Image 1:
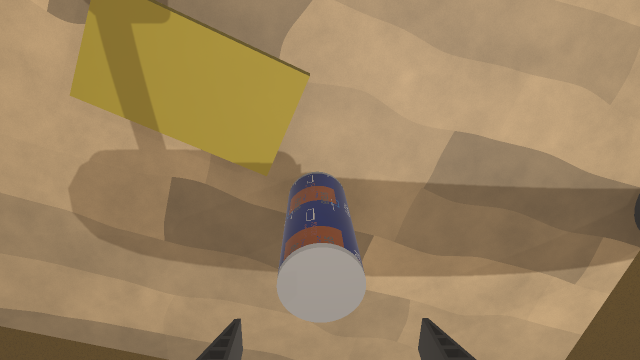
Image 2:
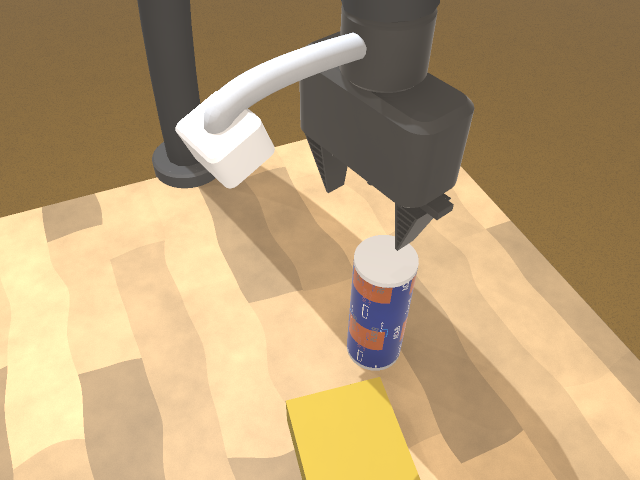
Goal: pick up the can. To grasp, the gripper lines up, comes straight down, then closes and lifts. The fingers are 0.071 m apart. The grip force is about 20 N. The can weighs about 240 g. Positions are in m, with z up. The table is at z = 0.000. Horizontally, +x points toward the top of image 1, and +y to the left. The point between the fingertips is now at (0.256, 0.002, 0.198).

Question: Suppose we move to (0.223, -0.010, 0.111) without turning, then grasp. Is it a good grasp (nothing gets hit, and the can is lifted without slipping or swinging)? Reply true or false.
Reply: false

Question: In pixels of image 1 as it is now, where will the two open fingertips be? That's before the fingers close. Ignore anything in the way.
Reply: (287, 274) and (395, 274)

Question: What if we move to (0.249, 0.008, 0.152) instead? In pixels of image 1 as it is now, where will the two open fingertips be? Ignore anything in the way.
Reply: (248, 279) and (383, 279)

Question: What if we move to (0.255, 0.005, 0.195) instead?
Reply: (236, 329) and (410, 328)
